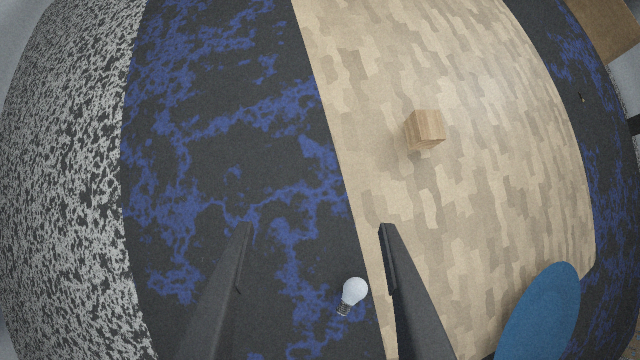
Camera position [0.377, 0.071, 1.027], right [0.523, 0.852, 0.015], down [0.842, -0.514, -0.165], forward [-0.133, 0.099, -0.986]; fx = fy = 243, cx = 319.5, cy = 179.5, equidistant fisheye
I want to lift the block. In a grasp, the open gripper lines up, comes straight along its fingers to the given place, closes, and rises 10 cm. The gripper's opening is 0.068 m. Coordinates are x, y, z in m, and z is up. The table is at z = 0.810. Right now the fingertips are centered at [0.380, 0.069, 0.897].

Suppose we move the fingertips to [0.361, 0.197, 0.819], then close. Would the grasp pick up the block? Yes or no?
Yes

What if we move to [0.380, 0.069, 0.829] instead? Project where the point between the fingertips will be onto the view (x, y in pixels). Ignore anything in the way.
[316, 225]

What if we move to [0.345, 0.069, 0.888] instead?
[285, 176]

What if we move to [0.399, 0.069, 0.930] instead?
[341, 270]

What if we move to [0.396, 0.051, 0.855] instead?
[306, 258]
